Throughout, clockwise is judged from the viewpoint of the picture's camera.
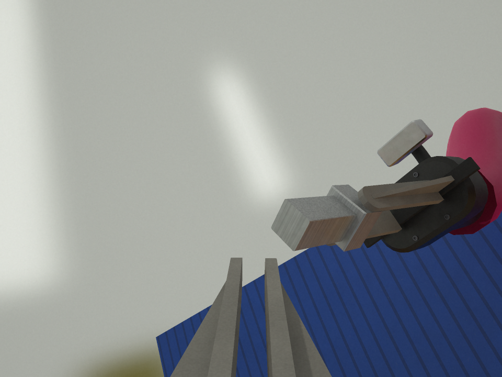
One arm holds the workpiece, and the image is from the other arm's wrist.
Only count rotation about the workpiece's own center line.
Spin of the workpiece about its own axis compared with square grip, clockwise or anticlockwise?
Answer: anticlockwise
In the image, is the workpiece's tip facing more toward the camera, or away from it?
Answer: toward
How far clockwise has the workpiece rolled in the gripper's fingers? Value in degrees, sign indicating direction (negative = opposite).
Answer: -19.9
